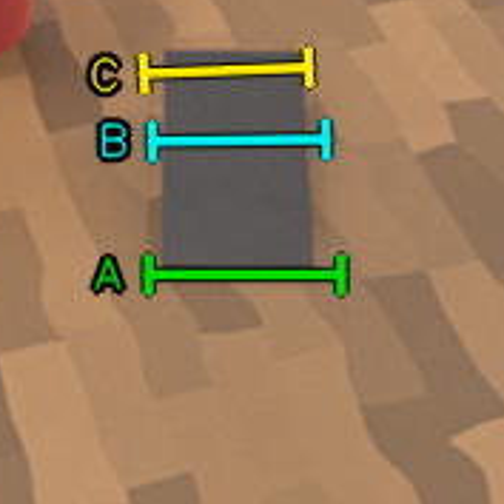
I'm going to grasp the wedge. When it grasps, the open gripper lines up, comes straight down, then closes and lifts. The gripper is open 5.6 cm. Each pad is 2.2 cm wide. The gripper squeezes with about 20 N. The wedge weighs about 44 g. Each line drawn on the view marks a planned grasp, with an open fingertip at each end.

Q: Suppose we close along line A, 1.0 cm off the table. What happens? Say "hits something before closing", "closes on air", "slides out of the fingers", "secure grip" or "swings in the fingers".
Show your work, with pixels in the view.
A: Open fingertips: (148, 274) and (341, 274)
Way in: clear.
Between the pads: nothing. They close 3.3 cm to the side of it.
Answer: closes on air
